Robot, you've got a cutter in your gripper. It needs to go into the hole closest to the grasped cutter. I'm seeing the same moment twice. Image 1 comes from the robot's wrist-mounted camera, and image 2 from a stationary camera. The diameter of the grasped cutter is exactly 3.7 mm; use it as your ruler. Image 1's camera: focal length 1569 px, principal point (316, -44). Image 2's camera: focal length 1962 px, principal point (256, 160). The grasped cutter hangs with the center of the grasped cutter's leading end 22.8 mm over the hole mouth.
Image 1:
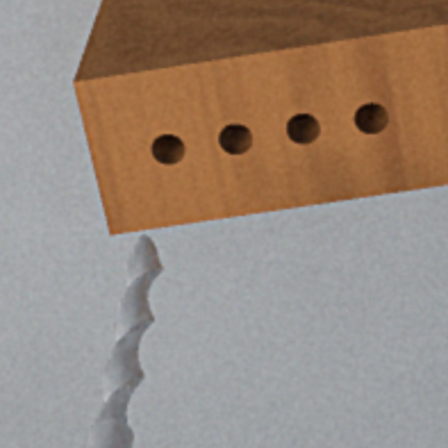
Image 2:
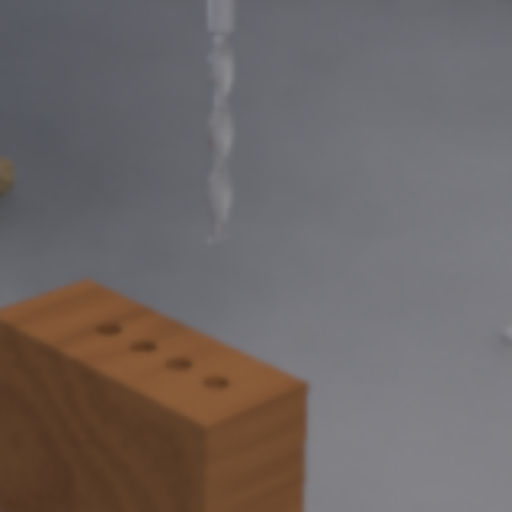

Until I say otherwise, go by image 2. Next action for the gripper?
It's lined up and straight, so slide it straight in.
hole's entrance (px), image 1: (168, 149)
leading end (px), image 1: (148, 249)
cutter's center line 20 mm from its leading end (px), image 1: (126, 362)
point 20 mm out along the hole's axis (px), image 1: (151, 235)
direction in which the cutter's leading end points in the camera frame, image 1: [0.00, -0.34, 0.94]
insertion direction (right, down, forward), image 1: [0.00, -0.34, 0.94]
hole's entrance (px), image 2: (215, 382)
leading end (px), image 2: (217, 238)
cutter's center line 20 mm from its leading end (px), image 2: (220, 105)
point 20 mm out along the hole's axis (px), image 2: (217, 256)
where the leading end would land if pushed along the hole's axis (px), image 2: (215, 382)
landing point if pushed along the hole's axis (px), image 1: (168, 149)
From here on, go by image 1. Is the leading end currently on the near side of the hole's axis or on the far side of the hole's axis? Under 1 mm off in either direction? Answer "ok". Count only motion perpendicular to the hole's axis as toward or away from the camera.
ok
